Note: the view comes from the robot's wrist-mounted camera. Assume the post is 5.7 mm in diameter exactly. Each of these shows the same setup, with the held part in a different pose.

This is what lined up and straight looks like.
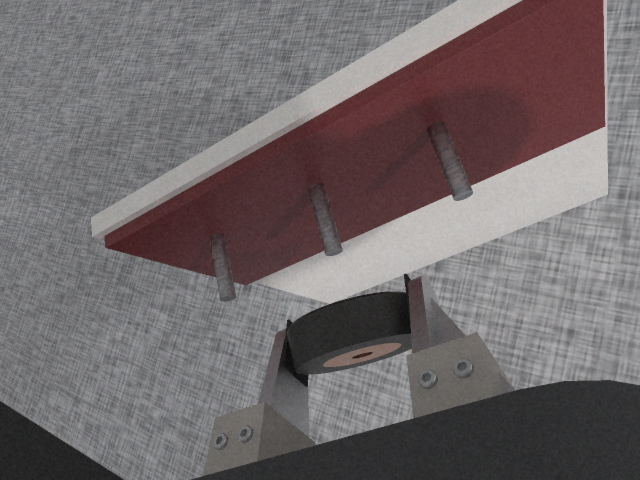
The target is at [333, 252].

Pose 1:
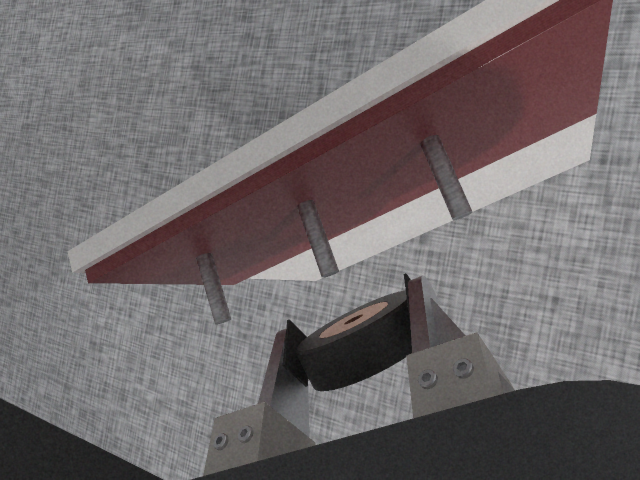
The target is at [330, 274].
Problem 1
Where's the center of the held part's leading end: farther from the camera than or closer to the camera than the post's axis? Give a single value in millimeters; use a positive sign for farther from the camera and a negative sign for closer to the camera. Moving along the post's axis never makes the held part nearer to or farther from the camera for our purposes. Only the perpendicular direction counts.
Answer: 1.3
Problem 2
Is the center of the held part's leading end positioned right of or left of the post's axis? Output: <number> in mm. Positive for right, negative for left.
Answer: 1.9
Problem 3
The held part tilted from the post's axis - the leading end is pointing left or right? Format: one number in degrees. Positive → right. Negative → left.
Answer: -7
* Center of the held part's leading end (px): [353, 319]
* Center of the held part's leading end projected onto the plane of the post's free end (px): [336, 272]

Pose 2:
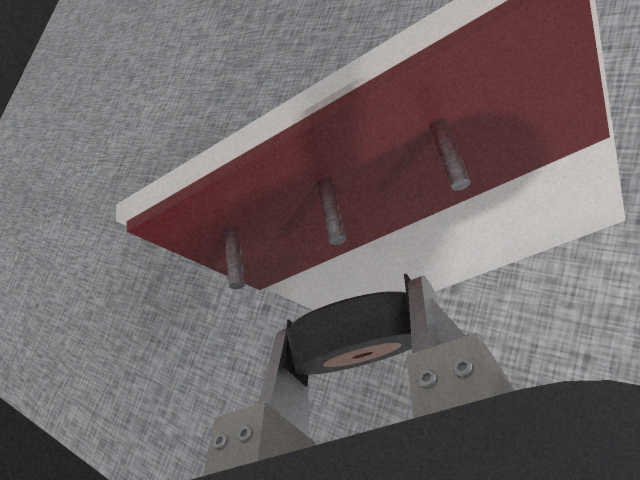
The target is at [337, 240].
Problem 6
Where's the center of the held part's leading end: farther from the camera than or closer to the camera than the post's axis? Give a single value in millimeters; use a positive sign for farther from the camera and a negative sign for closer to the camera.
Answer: -2.1
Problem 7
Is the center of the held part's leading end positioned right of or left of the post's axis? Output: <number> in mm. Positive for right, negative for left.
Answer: -0.7
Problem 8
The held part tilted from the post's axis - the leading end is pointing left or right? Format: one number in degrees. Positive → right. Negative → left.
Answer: -3
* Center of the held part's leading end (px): [351, 315]
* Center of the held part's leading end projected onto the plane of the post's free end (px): [334, 237]

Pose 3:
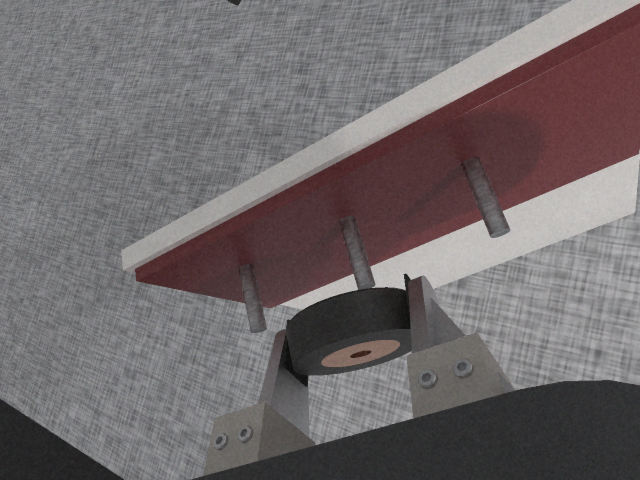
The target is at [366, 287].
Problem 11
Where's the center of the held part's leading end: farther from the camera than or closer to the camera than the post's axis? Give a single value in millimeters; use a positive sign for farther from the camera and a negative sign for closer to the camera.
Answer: -4.4
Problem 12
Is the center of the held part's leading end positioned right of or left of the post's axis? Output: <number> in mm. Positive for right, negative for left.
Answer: -7.1
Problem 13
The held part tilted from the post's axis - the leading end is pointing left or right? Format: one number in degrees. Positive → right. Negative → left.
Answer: 1
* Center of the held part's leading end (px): [350, 314]
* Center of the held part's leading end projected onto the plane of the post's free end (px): [343, 289]

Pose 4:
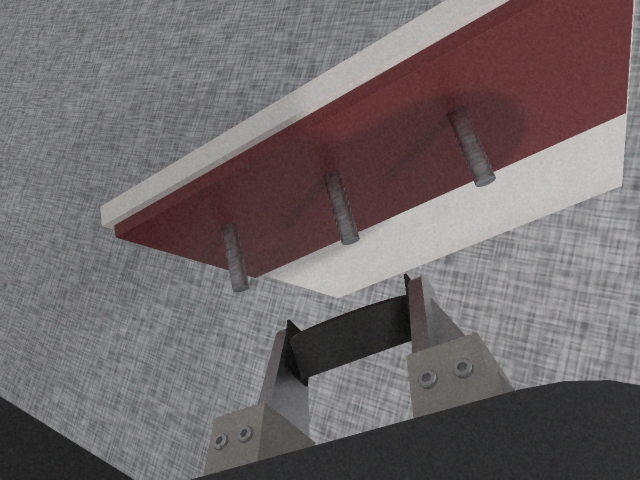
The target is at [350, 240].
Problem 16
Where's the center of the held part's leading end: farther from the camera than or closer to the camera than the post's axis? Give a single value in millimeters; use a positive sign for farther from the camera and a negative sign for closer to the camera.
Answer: 4.5
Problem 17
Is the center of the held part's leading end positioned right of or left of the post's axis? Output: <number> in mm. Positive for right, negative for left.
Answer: -5.9
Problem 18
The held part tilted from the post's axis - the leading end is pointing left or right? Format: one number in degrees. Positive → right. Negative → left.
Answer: -4
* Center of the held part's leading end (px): [351, 317]
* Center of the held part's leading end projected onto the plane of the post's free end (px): [333, 251]

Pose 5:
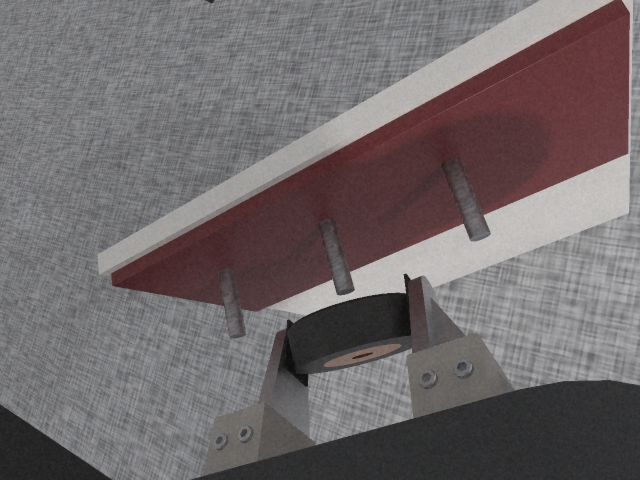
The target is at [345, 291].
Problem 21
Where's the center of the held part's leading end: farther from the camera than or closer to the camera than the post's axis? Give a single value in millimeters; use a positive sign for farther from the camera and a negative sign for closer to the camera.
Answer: 0.1
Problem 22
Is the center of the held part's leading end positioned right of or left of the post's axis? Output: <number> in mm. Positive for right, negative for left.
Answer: -0.2
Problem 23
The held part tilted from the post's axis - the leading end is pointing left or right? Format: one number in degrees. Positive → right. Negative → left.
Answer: 0
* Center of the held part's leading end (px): [351, 315]
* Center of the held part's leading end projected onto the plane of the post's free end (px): [345, 292]

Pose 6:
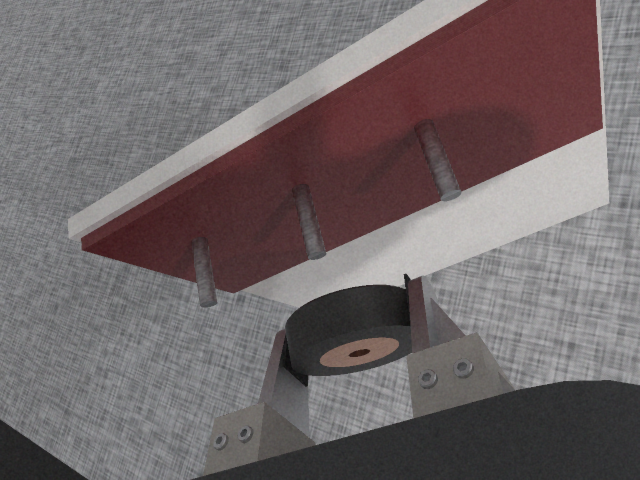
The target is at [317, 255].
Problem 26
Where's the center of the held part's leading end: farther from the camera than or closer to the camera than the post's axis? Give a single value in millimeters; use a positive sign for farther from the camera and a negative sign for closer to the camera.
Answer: 7.4
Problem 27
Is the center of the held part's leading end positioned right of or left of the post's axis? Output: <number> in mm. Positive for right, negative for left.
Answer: 5.2
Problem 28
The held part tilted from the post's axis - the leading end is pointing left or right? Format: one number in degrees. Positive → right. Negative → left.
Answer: 1
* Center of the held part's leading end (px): [350, 313]
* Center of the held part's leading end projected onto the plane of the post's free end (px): [335, 260]

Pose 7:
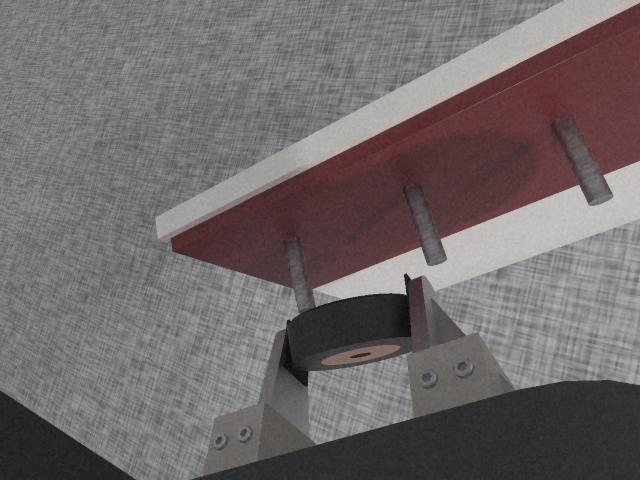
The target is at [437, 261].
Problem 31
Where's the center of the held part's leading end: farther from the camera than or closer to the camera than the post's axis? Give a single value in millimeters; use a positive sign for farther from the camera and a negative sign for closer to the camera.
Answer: 10.8
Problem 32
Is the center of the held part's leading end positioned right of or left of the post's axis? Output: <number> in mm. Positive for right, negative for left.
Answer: -27.5
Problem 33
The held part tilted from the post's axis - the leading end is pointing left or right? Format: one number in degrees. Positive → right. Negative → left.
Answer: 3
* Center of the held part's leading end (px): [352, 314]
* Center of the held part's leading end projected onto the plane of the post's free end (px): [347, 297]
